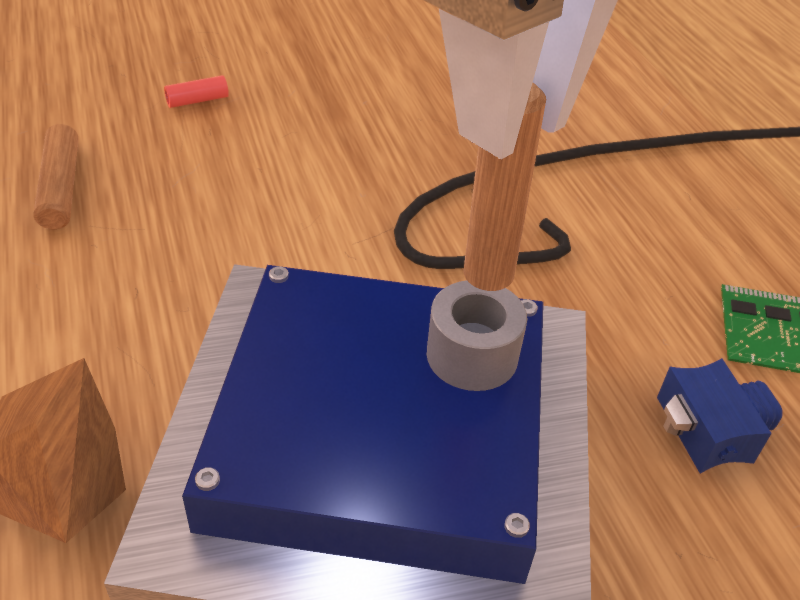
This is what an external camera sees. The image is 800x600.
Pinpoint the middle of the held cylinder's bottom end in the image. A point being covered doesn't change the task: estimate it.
(488, 277)

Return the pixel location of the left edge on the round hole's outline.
(452, 307)

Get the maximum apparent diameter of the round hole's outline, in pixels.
55

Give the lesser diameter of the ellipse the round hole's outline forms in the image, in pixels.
38

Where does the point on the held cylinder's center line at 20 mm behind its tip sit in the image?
(496, 225)

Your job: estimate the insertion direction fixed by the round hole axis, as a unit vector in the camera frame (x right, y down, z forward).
[-0.05, 0.71, 0.70]

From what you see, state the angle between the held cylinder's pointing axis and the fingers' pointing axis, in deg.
4

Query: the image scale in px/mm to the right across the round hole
3.3

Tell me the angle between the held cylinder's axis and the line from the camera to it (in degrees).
45

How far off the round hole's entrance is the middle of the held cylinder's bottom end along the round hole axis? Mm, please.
12 mm

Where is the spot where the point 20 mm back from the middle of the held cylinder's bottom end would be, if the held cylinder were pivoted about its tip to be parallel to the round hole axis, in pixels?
(497, 224)

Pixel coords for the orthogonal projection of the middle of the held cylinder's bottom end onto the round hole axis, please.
(484, 283)

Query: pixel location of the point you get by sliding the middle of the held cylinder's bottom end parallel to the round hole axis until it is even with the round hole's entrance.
(483, 306)

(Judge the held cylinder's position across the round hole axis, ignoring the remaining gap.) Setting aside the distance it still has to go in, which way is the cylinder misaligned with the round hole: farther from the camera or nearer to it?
Farther

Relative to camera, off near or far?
Far
